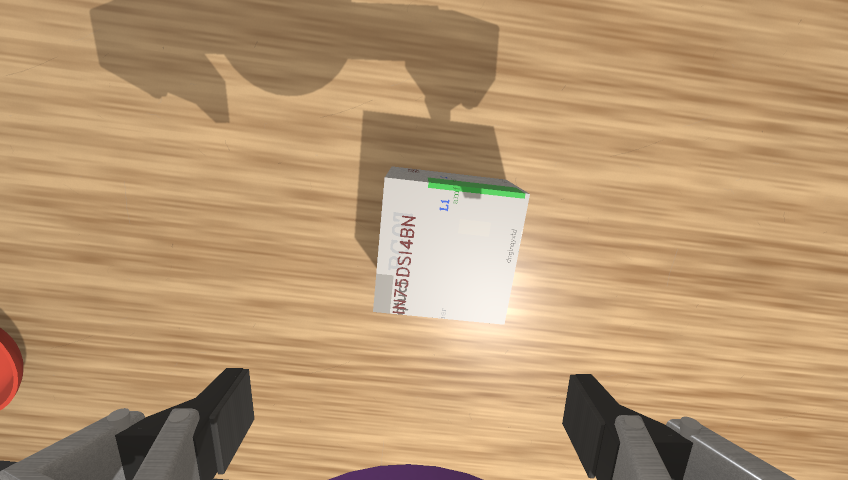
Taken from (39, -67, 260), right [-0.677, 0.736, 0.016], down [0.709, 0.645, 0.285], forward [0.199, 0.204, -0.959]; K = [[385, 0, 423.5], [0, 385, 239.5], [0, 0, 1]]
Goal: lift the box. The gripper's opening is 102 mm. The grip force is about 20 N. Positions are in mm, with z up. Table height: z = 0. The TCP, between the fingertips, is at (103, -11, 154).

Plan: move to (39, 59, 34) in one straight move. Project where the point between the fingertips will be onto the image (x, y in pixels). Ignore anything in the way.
(565, 266)

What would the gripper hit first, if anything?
The box
